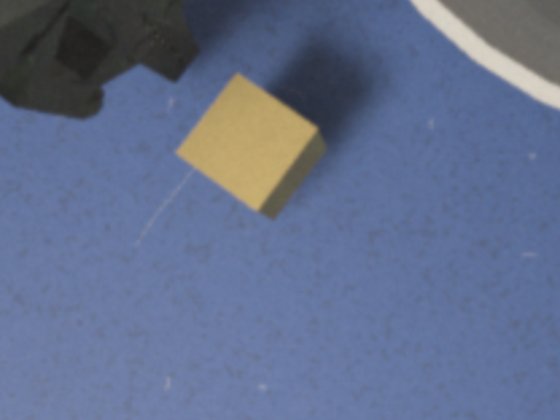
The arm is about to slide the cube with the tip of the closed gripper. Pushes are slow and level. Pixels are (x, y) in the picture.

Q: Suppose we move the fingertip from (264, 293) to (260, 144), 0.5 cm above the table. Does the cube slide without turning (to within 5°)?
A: No
